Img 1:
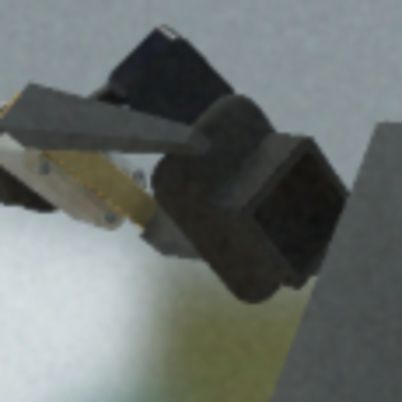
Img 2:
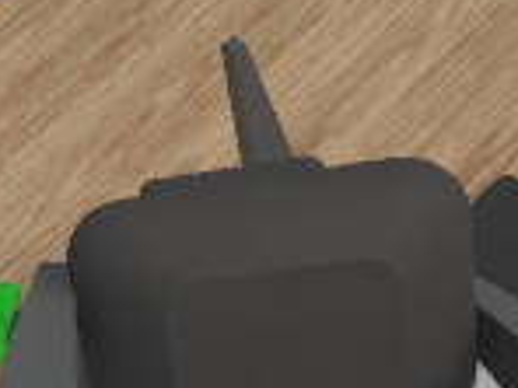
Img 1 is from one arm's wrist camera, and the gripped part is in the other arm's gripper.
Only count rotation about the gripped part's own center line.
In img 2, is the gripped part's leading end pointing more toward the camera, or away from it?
away

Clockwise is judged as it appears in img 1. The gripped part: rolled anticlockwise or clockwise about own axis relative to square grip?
clockwise

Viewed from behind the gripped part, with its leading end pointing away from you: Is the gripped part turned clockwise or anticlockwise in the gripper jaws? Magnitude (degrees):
11° anticlockwise
